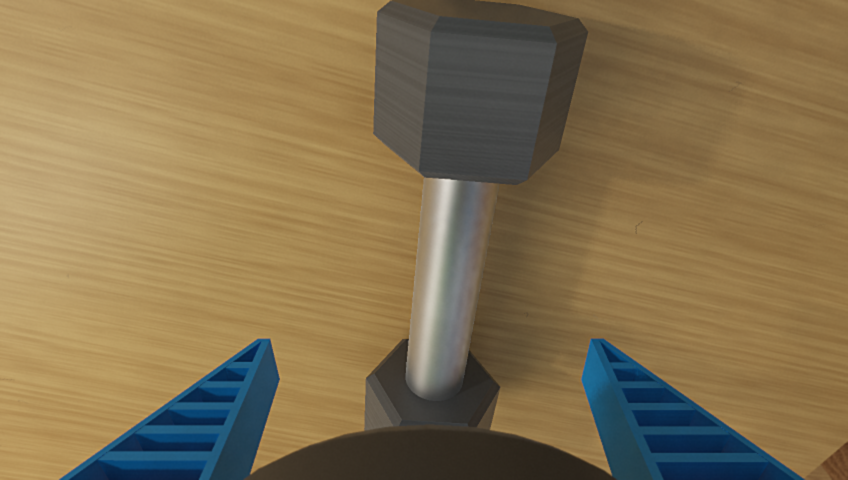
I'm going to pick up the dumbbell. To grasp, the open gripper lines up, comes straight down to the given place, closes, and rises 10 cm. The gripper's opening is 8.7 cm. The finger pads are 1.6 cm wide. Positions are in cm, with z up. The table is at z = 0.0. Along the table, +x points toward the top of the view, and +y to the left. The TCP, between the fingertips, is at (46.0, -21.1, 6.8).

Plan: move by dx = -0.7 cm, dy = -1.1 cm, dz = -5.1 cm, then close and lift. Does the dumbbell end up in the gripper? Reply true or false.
true

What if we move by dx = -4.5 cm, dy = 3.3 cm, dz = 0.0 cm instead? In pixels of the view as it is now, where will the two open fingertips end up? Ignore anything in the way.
(198, 456) and (461, 456)

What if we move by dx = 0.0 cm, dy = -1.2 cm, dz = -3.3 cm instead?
(337, 288) and (595, 287)

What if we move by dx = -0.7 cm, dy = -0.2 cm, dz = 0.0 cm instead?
(284, 376) and (587, 376)

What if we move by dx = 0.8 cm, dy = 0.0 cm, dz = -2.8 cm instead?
(294, 276) and (566, 276)

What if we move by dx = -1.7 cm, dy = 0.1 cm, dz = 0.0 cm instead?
(279, 400) and (570, 400)

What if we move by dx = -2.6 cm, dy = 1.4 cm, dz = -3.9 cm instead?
(276, 331) and (506, 331)
